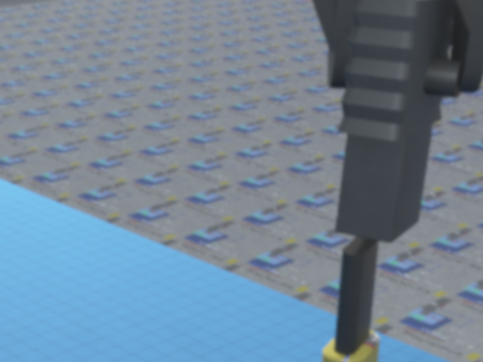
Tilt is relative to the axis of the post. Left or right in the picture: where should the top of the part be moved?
Left

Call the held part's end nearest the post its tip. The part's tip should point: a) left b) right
b

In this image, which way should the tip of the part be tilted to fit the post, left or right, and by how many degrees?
Right, 2.2 degrees

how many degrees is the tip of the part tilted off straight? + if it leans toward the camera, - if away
+4.9°

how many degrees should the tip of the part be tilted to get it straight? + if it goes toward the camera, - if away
-4.9°

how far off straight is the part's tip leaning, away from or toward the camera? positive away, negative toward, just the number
-4.9°

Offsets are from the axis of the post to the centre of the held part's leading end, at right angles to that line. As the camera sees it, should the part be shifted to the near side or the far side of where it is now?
the near side

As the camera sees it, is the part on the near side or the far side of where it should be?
the far side

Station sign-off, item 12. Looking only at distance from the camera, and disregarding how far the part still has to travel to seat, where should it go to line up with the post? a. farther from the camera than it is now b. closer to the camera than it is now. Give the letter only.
b

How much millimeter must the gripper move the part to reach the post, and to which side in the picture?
3.2 mm to the left

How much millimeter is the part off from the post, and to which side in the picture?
3.2 mm to the right
